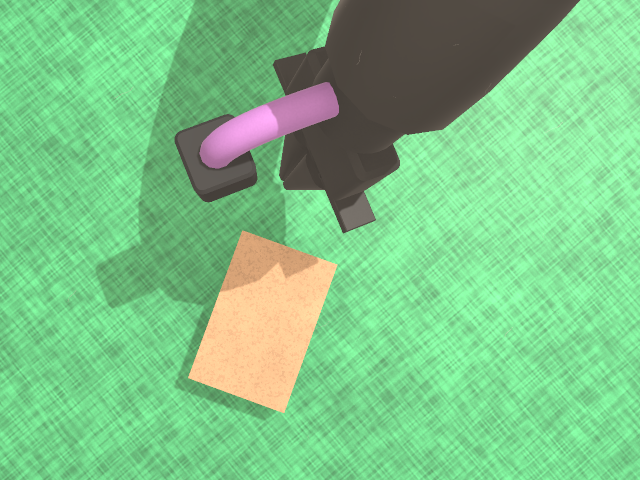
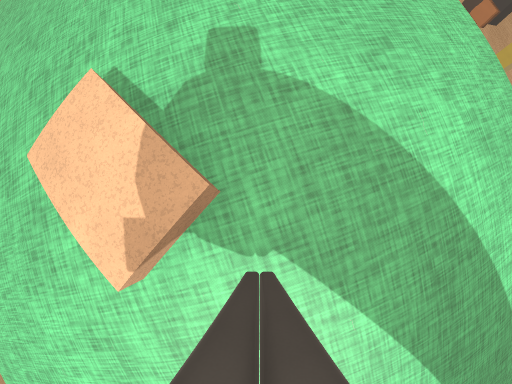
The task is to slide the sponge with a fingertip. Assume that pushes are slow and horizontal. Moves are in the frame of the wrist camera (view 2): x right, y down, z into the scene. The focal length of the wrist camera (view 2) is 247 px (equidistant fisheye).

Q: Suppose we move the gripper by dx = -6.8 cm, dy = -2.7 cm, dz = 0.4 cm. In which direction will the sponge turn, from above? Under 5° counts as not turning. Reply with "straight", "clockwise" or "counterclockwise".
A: clockwise
